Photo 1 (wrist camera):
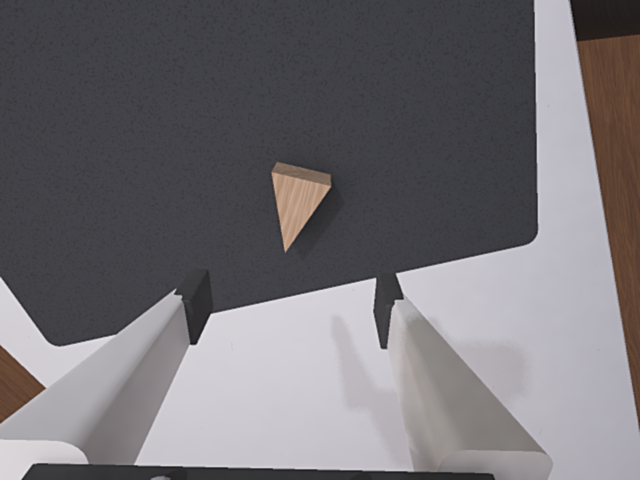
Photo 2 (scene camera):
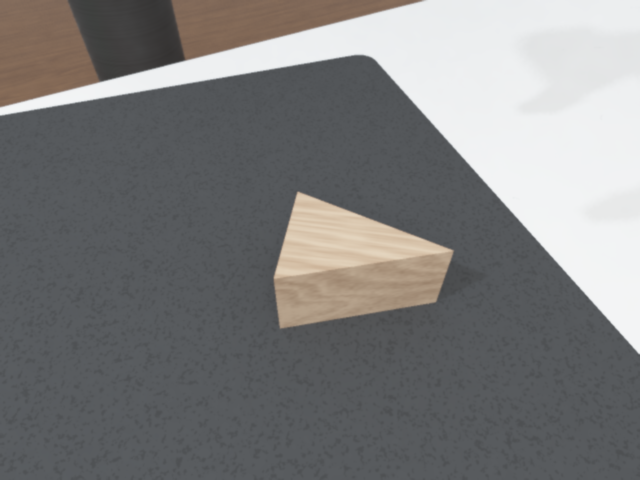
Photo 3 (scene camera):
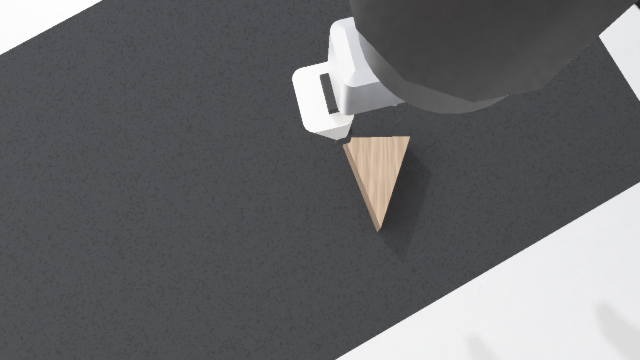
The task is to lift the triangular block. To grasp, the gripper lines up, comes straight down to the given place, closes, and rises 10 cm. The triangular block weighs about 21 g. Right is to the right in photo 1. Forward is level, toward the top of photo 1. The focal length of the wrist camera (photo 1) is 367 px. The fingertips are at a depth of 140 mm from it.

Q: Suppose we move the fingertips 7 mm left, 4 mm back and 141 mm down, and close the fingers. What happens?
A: It's held firmly, and lifts cleanly.
